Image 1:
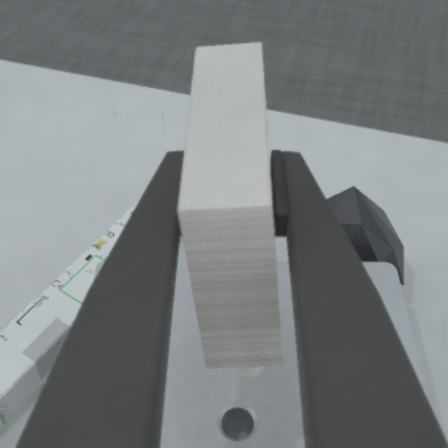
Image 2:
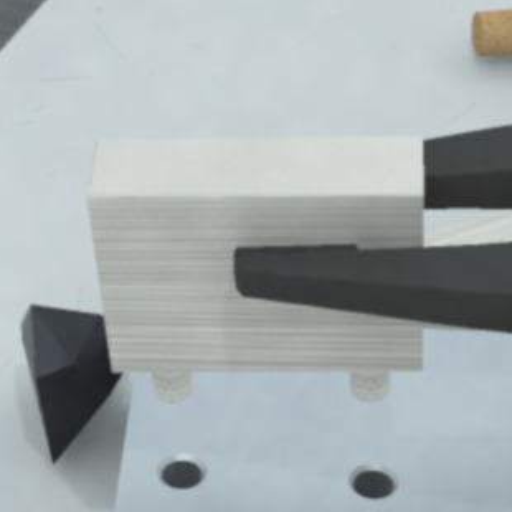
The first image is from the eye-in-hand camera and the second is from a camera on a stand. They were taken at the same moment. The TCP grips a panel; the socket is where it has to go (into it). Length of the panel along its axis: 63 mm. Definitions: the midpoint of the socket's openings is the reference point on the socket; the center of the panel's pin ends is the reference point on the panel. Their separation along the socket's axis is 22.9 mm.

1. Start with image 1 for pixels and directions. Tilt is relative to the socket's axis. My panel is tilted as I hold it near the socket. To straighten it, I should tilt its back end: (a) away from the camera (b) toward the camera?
b

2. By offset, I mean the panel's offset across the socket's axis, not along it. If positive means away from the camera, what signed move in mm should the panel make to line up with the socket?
-2.2 mm

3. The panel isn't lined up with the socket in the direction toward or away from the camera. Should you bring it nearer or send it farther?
Nearer

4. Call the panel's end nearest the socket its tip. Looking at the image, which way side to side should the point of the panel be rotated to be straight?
Left

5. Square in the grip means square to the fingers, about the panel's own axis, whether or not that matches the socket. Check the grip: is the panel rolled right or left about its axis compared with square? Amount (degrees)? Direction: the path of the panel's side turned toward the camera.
0°
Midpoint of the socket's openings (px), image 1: (237, 352)
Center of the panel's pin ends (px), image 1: (247, 299)
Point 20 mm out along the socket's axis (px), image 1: (238, 312)
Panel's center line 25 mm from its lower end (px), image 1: (240, 233)
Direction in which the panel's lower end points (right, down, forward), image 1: [0.10, 0.81, 0.57]
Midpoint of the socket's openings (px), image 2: (277, 476)
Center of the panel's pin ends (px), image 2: (271, 389)
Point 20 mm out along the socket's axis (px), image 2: (280, 408)
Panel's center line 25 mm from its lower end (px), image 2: (266, 305)
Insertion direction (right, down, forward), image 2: [-0.04, 0.81, 0.59]
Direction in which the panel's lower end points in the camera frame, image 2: [0.04, 0.75, 0.66]
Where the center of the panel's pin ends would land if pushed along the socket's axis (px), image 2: (268, 467)
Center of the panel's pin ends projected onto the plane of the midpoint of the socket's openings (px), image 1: (246, 345)

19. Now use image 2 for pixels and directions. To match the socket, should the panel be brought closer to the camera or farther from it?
Closer

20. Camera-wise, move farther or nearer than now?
Nearer
